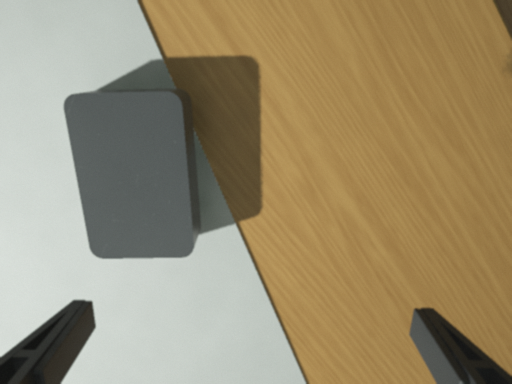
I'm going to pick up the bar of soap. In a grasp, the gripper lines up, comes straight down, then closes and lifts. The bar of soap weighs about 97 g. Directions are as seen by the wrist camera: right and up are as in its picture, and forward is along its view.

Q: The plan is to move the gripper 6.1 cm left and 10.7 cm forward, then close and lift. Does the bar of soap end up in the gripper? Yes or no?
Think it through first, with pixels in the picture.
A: Open fingertips: (69, 251) and (226, 255)
Their height above the table: 1.2 cm
Way in: clear.
The fingers overlap it by 1.3 cm from their tips.
They only catch its edge, so the first finger pushes it aside.
Answer: No

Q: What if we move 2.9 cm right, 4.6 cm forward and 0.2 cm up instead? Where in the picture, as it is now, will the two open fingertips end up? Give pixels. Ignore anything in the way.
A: (213, 271) and (433, 276)

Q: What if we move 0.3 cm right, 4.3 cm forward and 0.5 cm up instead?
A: (149, 265) and (373, 270)
